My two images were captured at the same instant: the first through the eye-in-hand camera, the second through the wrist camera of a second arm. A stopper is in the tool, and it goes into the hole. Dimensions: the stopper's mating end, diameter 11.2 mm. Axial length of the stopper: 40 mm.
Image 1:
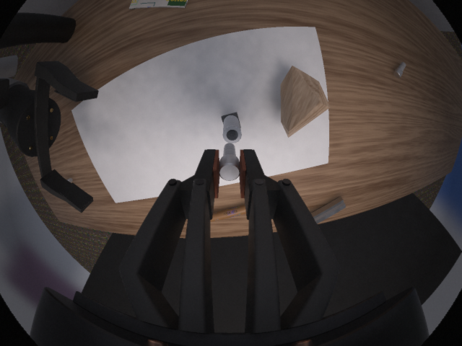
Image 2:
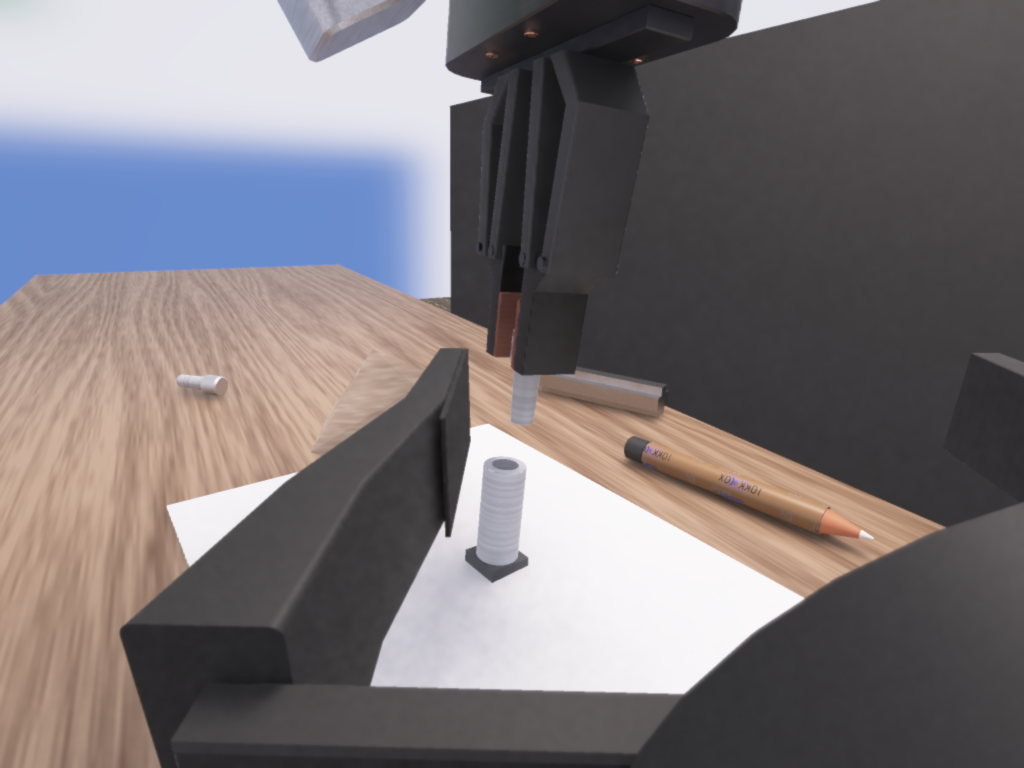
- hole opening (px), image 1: (232, 135)
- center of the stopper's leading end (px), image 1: (229, 147)
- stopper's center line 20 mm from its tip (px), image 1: (229, 158)
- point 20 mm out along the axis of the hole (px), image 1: (232, 143)
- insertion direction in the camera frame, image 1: [-0.01, -0.53, 0.85]
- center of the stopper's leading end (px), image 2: (521, 421)
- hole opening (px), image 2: (505, 464)
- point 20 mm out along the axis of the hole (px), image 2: (509, 421)
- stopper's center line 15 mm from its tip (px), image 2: (525, 388)
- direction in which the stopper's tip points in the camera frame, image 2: [-0.10, 0.96, 0.27]
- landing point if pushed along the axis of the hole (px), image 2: (517, 466)
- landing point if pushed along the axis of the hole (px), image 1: (229, 139)

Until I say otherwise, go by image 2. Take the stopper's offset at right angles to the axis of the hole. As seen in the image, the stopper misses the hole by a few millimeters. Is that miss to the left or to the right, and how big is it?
To the right, 5 mm
